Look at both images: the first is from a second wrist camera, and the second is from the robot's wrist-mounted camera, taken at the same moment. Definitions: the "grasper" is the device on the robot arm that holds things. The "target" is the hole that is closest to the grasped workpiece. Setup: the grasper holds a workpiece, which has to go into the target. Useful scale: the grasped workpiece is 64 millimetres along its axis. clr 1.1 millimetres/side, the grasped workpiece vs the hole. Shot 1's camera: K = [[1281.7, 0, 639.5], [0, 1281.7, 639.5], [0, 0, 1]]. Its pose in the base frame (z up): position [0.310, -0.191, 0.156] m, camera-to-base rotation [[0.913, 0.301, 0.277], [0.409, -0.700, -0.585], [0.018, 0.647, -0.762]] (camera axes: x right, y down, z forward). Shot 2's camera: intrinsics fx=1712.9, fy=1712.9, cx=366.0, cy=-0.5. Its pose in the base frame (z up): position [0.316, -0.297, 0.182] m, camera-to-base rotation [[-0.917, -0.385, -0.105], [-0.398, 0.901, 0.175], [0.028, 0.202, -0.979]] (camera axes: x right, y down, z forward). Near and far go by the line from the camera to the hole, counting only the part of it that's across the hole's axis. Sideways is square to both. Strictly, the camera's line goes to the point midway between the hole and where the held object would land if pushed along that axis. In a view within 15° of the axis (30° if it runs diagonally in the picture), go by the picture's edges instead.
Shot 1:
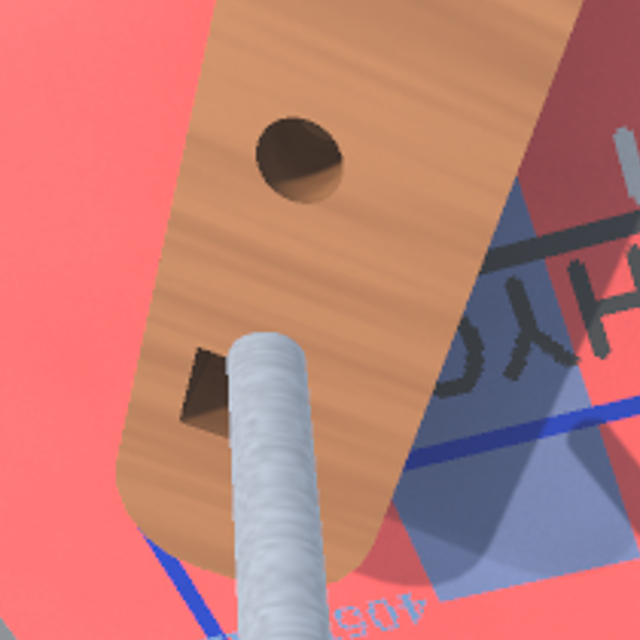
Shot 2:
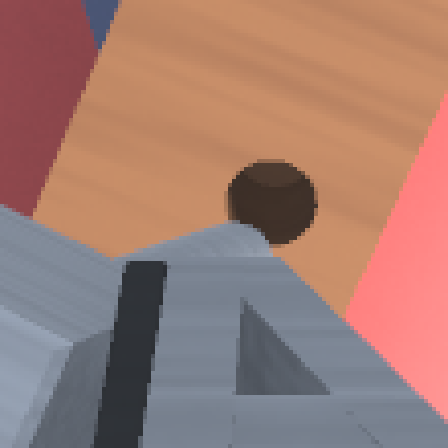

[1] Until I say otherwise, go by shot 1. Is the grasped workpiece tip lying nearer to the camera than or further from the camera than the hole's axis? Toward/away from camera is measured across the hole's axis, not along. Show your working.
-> Shot 1: tip at [266, 357], hole at [300, 161]
Shot 2: tip at [234, 263], hole at [271, 203]
Let g be the gap along the axis, d the offset away from shot 1's camera, and s the offset to the right in shot 1
s ≈ 4.5 mm
In shot 1 it looks 15.6 mm out along the axis: 0.4 g + 0.92 d - 0.04 s = 15.6
In shot 2 it looks 4.8 mm out along the axis: 0.32 g - 0.85 d - 0.42 s = 4.8
Solving: g = 30.8 mm, d = 3.7 mm
Answer: further
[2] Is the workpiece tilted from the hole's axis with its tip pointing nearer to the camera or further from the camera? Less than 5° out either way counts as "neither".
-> nearer
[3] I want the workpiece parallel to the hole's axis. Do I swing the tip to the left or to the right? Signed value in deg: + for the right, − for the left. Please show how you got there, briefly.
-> Tip at [266, 357]
20 mm back along its center line: [278, 534]
If it were straight, that would be at [211, 487]
The difference has a component of 81.9 px to the right
At about 13.94 px/mm, that's 81.9 / 13.94 = 5.9 mm
Its rear end leans asin(5.9 / 20) = 17° that way, so its tip points to the left
Answer: 17
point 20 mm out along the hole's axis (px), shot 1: [258, 242]
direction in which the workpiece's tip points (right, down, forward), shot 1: [-0.21, -0.80, 0.56]
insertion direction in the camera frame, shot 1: [-0.02, -0.65, 0.76]
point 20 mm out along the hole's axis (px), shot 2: [264, 279]
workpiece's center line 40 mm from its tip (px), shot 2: [53, 339]
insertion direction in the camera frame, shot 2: [-0.03, -0.20, 0.98]
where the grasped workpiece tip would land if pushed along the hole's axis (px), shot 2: [249, 148]
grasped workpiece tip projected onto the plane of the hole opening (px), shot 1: [327, 214]
